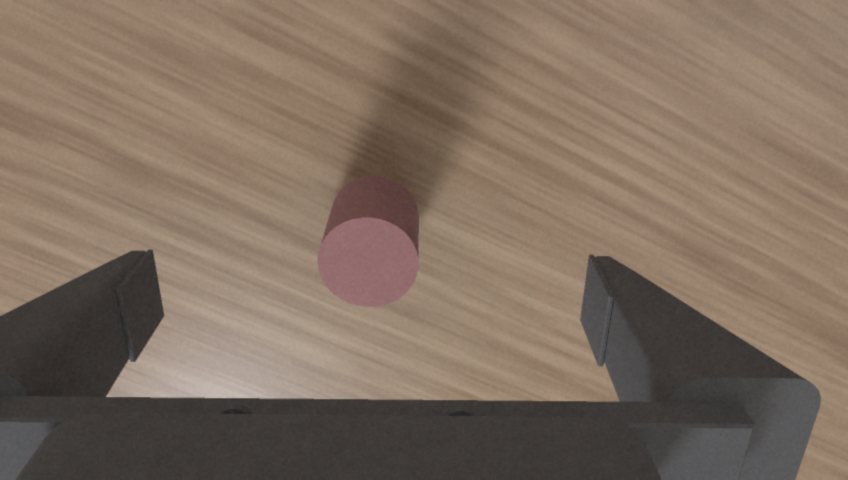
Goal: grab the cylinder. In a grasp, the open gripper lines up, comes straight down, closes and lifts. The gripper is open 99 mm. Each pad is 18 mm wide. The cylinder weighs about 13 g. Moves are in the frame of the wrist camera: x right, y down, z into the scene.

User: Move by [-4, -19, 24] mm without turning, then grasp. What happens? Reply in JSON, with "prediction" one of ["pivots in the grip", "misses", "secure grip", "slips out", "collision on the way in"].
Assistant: {"prediction": "secure grip"}
